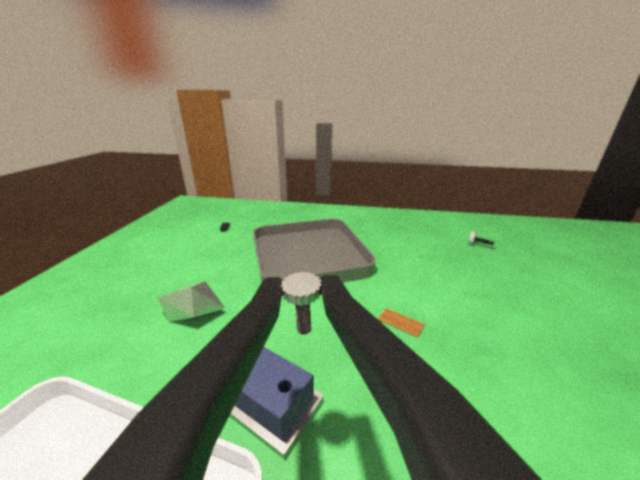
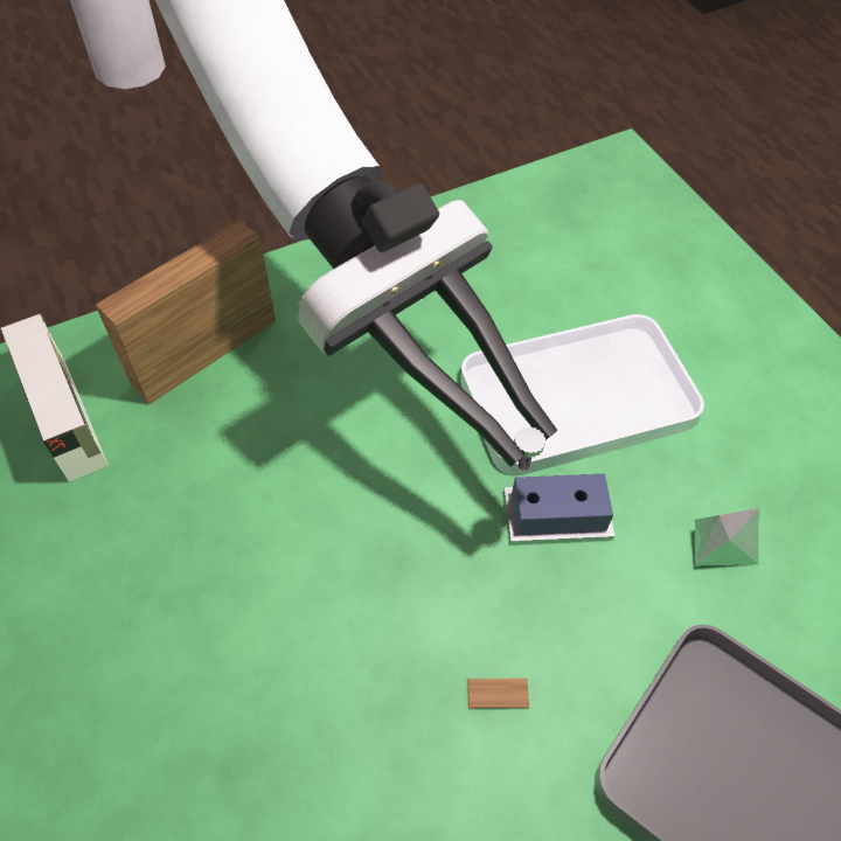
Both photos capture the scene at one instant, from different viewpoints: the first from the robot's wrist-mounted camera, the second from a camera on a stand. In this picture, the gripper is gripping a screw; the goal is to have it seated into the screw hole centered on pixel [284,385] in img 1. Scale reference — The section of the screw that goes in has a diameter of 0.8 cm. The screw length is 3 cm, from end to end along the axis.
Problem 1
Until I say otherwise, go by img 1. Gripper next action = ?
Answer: Move the screw 13 mm left and 6 mm to the far side. Then push it straight in.
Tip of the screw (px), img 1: [304, 329]
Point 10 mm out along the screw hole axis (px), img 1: [284, 374]
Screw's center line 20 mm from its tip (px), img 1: [302, 300]
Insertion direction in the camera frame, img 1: [-0.01, 0.89, 0.46]
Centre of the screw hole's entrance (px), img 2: [533, 497]
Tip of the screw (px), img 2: [523, 465]
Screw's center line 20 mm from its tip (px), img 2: [527, 448]
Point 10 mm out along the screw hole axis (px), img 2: [535, 490]
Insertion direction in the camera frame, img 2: [-0.02, 0.56, 0.83]
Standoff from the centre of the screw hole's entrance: 51 mm
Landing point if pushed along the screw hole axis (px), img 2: [515, 503]
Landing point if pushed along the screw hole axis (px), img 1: [305, 391]
